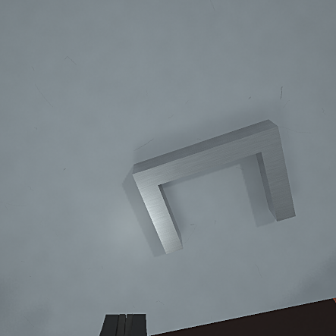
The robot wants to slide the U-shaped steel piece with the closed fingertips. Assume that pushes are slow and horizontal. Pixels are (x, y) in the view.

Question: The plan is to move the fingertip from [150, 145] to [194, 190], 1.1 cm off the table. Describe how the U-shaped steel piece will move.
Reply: It slides, and turns counterclockwise by about 25° (seen from above).
